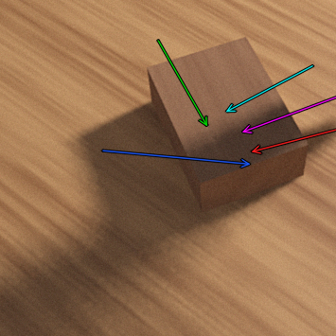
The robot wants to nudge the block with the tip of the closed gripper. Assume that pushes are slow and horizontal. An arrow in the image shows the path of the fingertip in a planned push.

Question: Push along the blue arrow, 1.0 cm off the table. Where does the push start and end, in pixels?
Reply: From [102, 150] to [249, 164]

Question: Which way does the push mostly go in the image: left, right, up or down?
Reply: right

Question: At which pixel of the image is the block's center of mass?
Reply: [224, 121]

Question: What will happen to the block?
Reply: It slides, and turns counterclockwise by about 40° (seen from above).
